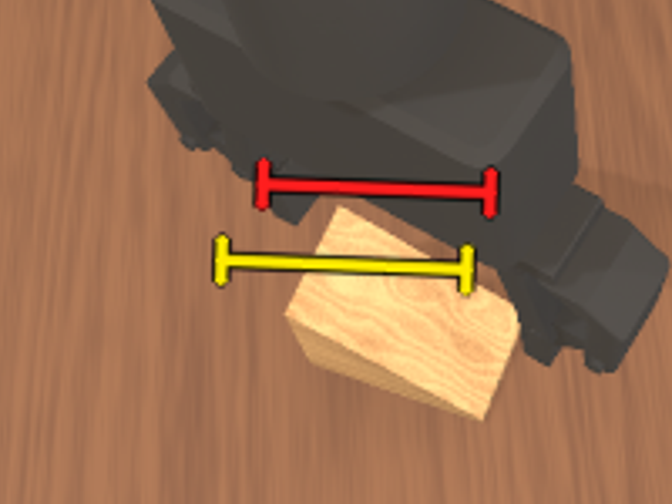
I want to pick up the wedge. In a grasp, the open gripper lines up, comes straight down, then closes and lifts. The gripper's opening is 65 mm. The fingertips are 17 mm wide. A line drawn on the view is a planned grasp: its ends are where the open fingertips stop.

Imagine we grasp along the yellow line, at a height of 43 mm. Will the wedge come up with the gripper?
No
